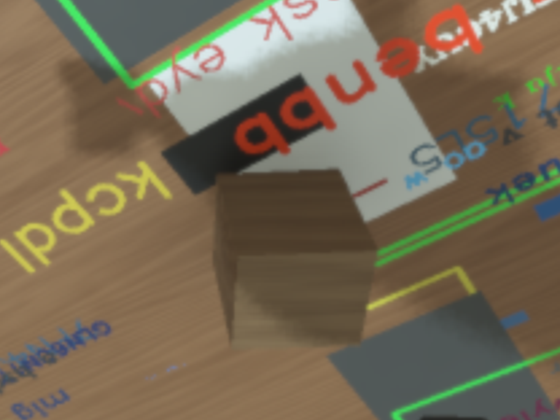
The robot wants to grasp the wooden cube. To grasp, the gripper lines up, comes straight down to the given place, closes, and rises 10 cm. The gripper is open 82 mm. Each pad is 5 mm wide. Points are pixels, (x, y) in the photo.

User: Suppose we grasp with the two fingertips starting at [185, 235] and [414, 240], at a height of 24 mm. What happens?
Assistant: It's held firmly, and lifts cleanly.
